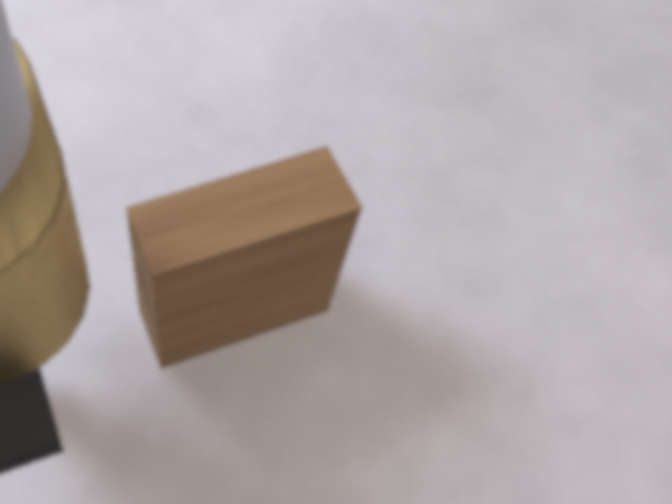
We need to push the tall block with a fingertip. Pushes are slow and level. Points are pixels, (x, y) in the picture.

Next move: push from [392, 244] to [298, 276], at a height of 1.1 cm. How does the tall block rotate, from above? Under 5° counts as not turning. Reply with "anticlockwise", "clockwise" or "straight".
straight
